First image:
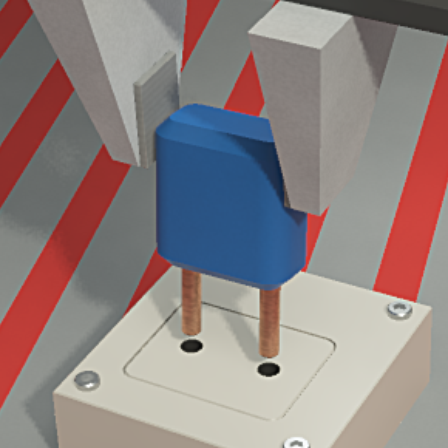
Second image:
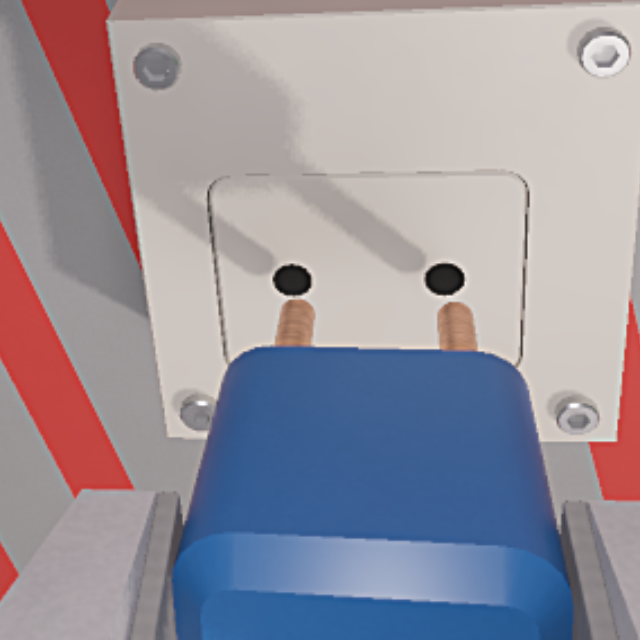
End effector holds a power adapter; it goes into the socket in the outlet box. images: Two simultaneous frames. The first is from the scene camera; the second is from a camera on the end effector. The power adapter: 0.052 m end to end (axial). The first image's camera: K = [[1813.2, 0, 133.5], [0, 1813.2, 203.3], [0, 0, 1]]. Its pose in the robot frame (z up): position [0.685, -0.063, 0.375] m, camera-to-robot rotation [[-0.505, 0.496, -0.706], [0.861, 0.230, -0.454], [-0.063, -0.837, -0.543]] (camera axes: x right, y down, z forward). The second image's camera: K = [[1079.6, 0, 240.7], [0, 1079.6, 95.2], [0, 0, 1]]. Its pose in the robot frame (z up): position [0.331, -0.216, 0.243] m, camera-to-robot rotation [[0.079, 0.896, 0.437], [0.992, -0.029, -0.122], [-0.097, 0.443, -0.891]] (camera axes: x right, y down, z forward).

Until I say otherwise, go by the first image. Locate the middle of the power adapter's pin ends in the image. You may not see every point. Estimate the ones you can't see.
[229, 343]
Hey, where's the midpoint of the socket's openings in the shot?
[229, 357]
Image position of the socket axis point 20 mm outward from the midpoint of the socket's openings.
[226, 283]
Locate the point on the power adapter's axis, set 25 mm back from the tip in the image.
[230, 239]
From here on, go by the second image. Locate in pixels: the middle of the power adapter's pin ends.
[375, 313]
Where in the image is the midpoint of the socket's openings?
[367, 279]
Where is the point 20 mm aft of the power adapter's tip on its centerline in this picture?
[373, 410]
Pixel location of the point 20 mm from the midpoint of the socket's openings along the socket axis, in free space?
[369, 388]
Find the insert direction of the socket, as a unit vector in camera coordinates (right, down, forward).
[0.10, -0.44, 0.89]
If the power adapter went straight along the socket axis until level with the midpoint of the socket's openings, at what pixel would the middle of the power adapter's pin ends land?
[375, 288]
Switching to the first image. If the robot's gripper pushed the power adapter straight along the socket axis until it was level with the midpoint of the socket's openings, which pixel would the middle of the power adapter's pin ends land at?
[230, 362]
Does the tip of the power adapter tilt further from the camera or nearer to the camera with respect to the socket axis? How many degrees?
8 degrees nearer
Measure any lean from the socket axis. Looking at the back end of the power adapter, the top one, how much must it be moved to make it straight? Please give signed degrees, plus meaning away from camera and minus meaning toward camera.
-8°
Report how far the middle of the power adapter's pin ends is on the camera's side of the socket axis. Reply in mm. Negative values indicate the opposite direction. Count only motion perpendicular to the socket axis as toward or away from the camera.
1.5
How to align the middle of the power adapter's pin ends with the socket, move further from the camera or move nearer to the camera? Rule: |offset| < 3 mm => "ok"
ok
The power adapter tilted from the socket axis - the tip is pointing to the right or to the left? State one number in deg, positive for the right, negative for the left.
-3
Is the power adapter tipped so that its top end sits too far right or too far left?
right
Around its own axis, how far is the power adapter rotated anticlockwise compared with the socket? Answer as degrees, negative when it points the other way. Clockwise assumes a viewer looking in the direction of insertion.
-1
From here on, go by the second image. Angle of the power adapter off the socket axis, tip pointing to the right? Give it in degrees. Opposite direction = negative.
1
